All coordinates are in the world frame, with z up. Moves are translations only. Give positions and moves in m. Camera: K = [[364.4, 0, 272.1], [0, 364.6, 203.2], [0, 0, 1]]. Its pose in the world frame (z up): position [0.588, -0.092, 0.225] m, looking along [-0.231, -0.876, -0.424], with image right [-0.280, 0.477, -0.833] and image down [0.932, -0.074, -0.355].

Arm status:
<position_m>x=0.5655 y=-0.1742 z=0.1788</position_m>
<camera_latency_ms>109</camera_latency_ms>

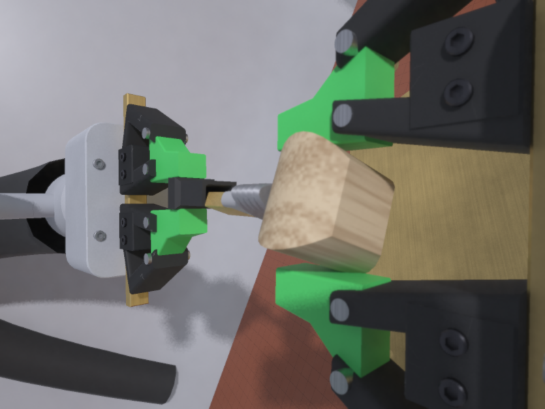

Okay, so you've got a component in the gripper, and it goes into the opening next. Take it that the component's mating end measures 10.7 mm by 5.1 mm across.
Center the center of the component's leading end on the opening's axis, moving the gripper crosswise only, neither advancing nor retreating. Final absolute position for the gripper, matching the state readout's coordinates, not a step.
x=0.5615 y=-0.1743 z=0.1785
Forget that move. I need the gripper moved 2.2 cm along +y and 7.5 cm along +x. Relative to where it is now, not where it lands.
x=0.0750 y=0.0220 z=0.0000
